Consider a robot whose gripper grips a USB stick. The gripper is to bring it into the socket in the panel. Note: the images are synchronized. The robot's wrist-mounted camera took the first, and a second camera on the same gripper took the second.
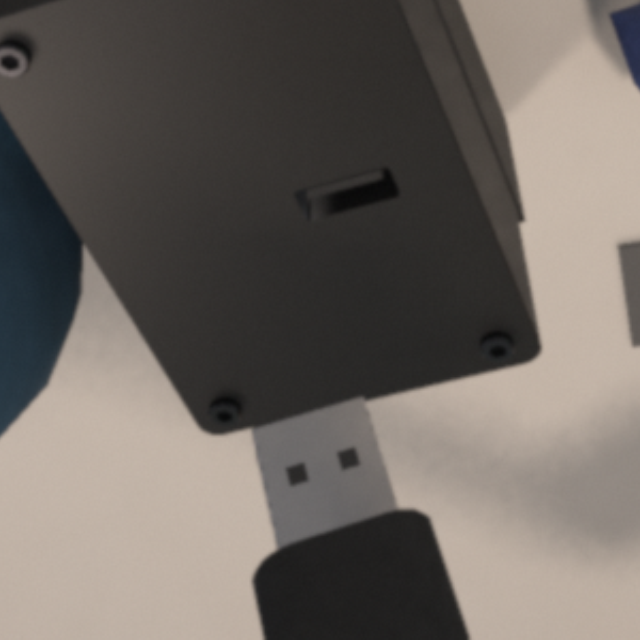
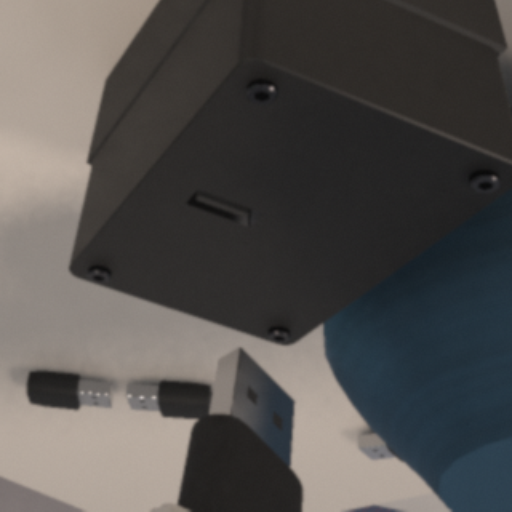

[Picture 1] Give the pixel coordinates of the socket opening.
[347, 194]

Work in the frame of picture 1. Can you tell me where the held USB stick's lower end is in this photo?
[308, 421]

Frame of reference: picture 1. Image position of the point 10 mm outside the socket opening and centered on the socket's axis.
[346, 257]

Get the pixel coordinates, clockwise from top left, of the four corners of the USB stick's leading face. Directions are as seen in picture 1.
[251, 427], [363, 393], [363, 415], [253, 448]

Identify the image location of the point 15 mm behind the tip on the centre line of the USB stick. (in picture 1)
[350, 578]

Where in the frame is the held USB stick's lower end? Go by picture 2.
[256, 379]

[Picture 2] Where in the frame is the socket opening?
[224, 208]

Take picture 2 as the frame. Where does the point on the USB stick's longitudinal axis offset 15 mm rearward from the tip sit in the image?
[245, 480]

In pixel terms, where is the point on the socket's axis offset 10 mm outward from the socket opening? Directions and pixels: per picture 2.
[220, 264]

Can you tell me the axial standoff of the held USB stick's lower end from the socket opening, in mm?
26.9 mm

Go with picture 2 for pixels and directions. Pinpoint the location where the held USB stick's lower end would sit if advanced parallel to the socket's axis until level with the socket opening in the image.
[262, 209]

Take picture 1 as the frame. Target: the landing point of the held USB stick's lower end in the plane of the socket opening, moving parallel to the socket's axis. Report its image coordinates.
[316, 225]

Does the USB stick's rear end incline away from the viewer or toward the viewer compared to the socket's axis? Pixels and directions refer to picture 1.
Away

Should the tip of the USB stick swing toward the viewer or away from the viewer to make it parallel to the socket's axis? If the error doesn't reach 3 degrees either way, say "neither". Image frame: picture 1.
Away

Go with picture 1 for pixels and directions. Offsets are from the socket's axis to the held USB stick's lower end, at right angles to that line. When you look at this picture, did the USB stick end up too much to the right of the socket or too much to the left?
left

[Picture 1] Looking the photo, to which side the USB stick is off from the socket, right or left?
Left

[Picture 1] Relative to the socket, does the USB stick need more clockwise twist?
No.

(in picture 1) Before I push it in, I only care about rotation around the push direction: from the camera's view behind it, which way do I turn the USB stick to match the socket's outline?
Counterclockwise

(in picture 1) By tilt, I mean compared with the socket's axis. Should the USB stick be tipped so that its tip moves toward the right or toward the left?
Its tip should move toward the right.

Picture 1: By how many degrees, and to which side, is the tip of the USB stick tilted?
17° to the left

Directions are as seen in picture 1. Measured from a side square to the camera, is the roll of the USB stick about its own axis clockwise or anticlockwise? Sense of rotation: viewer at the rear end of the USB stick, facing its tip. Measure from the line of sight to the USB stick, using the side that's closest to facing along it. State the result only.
Clockwise

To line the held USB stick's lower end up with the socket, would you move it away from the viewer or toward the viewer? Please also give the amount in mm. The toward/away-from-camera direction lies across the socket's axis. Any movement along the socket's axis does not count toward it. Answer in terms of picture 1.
Toward, 5.3 mm

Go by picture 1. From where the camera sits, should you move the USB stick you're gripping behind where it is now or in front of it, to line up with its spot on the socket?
In front
